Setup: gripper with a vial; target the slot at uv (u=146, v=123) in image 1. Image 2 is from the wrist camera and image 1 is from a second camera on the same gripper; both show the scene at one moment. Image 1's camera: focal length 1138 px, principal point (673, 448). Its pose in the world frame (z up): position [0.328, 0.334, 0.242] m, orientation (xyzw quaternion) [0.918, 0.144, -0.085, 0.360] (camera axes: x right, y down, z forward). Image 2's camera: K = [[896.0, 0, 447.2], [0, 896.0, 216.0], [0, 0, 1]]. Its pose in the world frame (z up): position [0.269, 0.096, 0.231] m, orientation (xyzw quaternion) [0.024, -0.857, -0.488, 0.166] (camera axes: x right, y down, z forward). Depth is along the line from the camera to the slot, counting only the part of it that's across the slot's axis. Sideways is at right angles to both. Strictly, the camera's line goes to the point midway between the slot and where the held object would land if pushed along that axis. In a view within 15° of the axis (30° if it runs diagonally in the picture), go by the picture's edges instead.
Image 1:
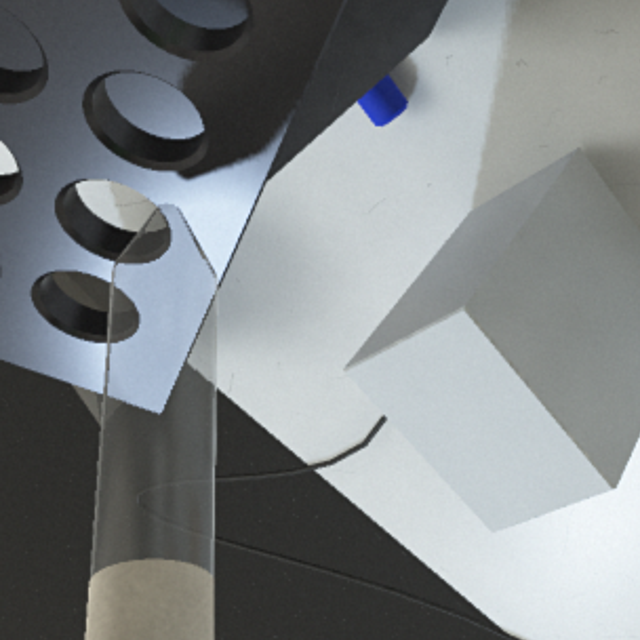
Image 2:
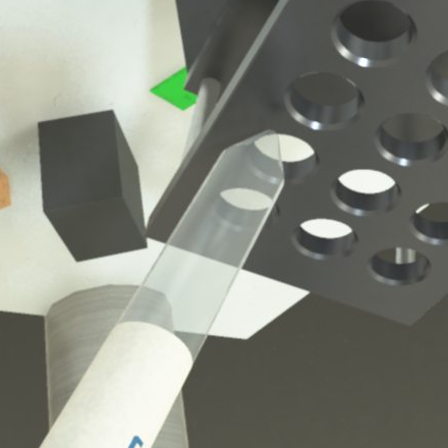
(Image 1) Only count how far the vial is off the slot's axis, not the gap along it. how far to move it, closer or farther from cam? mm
closer, 9.0 mm

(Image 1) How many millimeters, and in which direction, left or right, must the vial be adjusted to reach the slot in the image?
6.6 mm, left

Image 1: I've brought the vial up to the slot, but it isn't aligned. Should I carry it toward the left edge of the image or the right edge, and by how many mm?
The left edge, 6.6 mm

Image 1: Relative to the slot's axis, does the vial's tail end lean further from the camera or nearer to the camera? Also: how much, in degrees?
2° further

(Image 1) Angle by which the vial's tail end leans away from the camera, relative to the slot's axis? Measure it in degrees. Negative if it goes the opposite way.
2
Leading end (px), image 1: (168, 211)
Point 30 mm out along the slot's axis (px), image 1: (68, 283)
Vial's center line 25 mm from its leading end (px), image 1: (162, 365)
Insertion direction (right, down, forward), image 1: [0.00, -0.78, 0.63]
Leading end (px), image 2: (271, 136)
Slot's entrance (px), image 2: (282, 160)
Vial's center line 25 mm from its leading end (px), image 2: (223, 221)
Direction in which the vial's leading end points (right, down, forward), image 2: [0.18, -0.65, 0.74]
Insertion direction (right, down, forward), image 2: [0.00, -0.78, 0.63]
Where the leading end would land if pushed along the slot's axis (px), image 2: (273, 121)
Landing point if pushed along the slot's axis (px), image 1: (176, 192)
